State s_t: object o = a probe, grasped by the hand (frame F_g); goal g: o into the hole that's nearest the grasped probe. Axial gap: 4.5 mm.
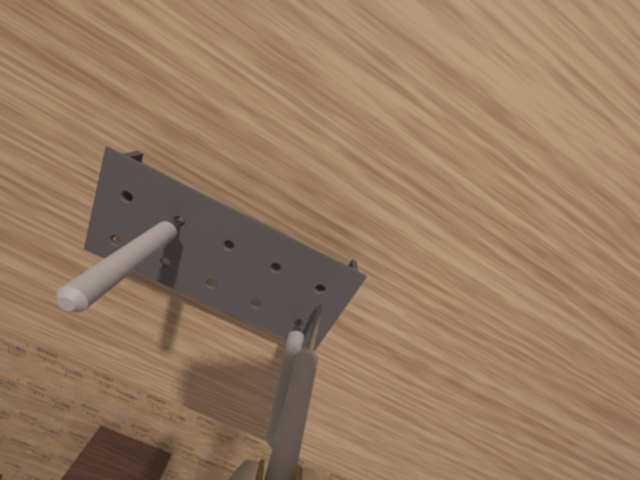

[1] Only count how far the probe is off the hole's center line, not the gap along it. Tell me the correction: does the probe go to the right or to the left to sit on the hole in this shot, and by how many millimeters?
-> To the left, 0.9 millimeters
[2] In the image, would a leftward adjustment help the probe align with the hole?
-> Yes
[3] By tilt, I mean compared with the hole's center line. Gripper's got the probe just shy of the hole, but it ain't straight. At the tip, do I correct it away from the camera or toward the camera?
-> Away
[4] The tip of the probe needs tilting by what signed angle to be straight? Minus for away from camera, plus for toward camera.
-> -8°
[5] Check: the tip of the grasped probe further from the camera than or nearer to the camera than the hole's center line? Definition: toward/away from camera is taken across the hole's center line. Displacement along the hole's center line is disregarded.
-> further
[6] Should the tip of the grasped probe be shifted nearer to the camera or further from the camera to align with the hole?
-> nearer
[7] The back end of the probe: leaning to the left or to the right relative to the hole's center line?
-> left
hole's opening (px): [320, 289]
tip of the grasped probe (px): [320, 303]
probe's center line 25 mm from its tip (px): [311, 344]
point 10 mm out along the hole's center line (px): [319, 301]
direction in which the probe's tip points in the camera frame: [0.16, -0.51, 0.84]
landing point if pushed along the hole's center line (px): [321, 297]
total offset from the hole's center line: 5.1 mm
